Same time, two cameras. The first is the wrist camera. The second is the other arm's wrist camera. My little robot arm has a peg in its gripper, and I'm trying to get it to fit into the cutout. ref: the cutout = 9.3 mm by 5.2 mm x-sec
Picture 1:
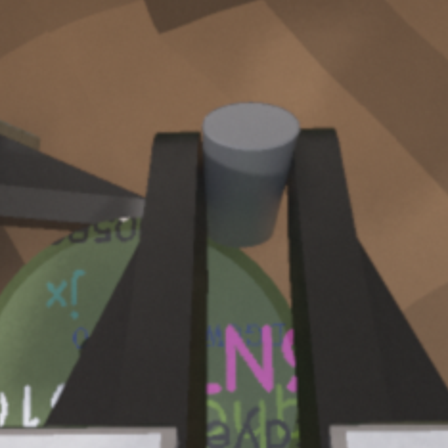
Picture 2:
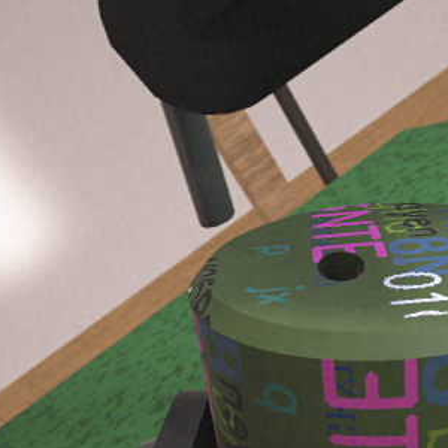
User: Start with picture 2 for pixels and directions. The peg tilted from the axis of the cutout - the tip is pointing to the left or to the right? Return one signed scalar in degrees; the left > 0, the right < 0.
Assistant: -8
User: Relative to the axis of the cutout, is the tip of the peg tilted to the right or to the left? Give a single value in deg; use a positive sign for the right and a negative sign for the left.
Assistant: +8
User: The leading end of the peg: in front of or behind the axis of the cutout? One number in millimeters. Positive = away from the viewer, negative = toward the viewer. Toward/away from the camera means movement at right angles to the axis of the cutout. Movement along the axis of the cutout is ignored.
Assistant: +17.2
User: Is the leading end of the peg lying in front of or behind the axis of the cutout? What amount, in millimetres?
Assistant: Behind, 17.2 mm
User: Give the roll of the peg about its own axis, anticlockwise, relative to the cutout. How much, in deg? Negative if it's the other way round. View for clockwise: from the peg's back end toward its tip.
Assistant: -2
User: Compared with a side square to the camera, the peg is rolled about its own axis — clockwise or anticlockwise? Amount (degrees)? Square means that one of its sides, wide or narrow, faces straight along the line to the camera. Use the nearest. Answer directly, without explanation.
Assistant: Clockwise, 12 deg
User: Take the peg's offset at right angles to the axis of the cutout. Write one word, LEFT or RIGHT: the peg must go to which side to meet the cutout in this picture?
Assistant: RIGHT
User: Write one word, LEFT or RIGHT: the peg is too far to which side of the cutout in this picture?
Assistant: LEFT
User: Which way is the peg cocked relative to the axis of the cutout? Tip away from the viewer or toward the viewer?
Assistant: Toward
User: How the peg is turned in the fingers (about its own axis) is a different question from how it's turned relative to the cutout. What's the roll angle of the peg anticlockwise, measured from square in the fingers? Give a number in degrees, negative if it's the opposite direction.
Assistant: -2
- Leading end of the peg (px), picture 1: (239, 230)
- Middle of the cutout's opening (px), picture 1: (114, 350)
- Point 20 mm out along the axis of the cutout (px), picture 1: (85, 356)
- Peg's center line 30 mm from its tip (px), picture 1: (248, 151)
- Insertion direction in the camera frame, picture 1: [0.06, 0.19, 0.98]
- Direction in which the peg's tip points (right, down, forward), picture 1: [0.02, 0.33, 0.94]
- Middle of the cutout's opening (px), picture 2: (341, 265)
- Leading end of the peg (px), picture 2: (217, 218)
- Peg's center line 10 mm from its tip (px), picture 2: (193, 139)
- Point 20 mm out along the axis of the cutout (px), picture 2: (327, 66)
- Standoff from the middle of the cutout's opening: 1.6 mm
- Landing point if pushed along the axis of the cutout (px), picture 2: (219, 230)
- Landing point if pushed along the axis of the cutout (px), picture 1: (239, 231)
